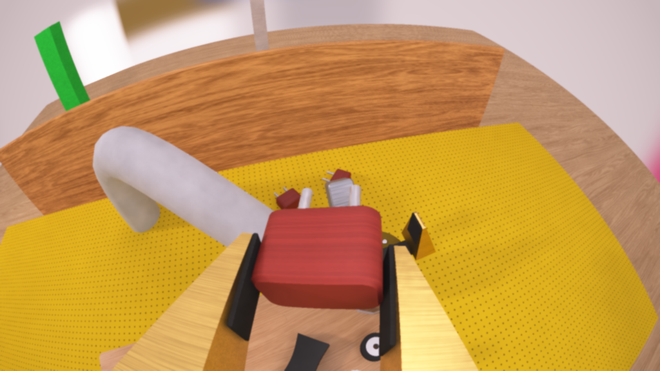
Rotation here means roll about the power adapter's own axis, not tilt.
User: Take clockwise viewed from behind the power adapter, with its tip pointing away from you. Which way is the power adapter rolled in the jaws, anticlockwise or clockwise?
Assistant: Anticlockwise
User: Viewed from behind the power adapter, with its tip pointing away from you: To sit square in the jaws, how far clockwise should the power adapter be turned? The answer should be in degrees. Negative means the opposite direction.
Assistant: +11
